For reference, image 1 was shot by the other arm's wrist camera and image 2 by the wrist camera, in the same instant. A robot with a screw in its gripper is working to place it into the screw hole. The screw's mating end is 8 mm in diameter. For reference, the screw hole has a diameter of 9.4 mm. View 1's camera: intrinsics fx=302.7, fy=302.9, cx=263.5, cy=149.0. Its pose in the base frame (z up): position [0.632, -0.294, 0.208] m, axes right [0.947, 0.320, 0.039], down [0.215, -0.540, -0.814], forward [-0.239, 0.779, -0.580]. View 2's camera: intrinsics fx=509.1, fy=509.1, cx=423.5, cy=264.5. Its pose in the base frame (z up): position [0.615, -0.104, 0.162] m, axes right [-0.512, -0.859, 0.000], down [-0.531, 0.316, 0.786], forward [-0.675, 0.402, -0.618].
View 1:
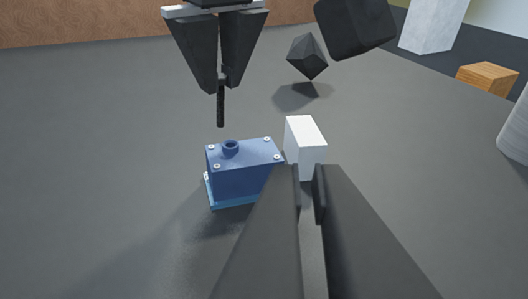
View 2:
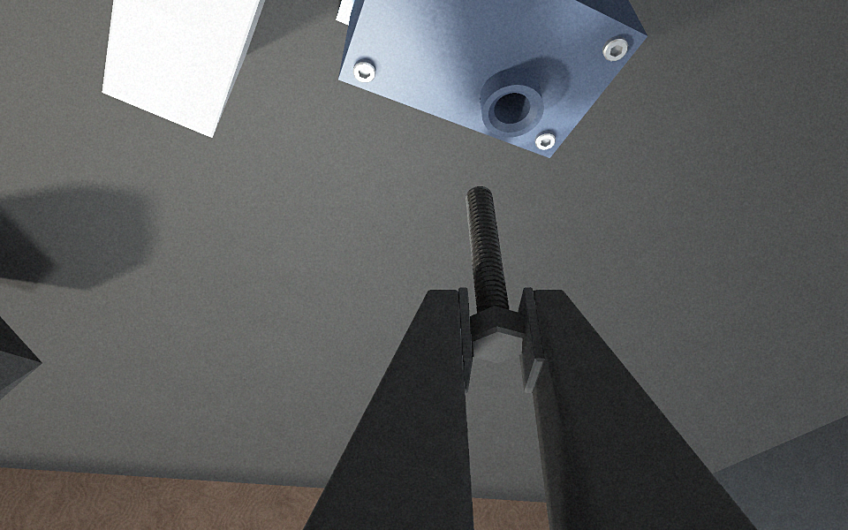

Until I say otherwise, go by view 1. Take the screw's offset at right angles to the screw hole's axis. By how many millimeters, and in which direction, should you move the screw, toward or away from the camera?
25.6 mm toward the camera
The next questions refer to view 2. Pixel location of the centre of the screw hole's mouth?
(512, 112)
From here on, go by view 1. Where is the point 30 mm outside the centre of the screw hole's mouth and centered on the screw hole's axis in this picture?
(229, 115)
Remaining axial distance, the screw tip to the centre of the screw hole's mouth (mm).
3.9 mm
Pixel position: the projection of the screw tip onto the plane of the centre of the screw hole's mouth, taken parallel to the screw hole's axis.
(220, 129)
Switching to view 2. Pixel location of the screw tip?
(478, 196)
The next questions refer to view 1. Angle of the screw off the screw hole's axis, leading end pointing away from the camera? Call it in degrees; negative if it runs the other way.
4
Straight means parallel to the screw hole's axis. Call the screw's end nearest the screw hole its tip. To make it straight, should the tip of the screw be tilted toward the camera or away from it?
The tip should be tilted 4° toward the camera.
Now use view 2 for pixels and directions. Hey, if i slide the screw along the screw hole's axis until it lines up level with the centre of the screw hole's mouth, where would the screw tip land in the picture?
(478, 186)
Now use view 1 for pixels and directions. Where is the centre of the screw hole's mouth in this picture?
(230, 143)
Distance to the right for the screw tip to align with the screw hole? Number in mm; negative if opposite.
8.7
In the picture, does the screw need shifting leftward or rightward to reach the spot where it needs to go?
It needs shifting rightward.
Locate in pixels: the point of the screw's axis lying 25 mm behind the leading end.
(220, 103)
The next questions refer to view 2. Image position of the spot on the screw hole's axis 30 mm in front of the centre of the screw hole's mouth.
(527, 193)
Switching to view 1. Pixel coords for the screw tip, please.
(220, 125)
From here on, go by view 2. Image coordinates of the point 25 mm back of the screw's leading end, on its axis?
(486, 257)
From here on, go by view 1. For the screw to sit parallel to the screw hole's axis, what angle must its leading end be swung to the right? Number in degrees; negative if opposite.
2
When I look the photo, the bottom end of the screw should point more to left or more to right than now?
right
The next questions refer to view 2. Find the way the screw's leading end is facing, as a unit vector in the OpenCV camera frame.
[-0.01, -0.73, 0.68]
